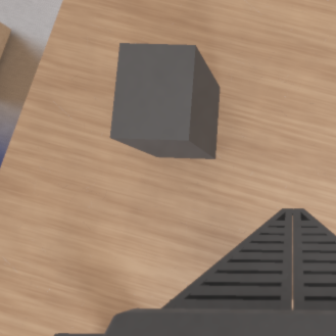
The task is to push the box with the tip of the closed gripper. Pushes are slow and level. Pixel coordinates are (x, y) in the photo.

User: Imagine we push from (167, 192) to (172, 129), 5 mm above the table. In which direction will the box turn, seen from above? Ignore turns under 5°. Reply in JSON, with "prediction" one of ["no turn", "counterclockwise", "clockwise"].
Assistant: {"prediction": "clockwise"}

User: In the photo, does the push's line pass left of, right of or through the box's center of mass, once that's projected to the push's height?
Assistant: Left of it

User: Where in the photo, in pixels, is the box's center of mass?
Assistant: (173, 108)
